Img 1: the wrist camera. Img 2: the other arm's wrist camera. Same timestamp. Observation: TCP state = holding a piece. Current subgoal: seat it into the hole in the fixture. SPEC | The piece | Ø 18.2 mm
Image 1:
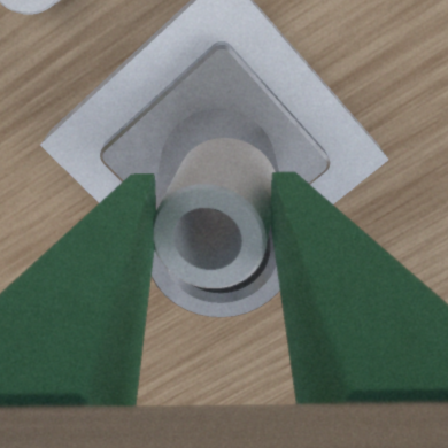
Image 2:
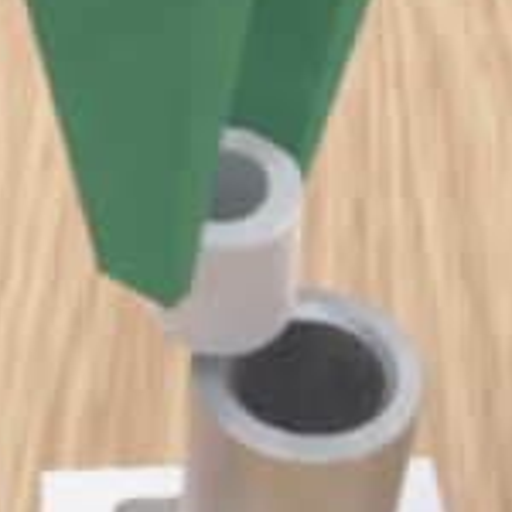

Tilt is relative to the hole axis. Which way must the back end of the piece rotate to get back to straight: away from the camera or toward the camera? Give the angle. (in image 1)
Toward the camera, 3°
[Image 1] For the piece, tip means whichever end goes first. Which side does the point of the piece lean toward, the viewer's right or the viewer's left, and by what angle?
The viewer's right, 10°
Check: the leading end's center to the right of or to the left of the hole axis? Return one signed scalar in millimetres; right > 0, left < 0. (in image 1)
1.7
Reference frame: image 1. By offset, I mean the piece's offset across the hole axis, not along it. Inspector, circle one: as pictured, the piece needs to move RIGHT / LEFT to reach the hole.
Left
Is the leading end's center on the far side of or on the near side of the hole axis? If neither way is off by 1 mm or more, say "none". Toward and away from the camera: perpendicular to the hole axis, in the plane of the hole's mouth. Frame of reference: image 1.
near side
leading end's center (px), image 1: [227, 185]
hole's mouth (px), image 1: [220, 251]
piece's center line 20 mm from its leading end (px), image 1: [208, 236]
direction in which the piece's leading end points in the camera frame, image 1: [0.16, -0.39, 0.91]
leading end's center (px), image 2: [220, 293]
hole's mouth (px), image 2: [308, 367]
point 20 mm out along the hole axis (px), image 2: [326, 247]
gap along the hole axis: 2.6 mm
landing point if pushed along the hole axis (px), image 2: [219, 308]
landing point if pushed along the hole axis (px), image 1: [226, 180]
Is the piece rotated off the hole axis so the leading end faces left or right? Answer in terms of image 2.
right
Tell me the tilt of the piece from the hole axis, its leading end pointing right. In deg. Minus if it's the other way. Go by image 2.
2
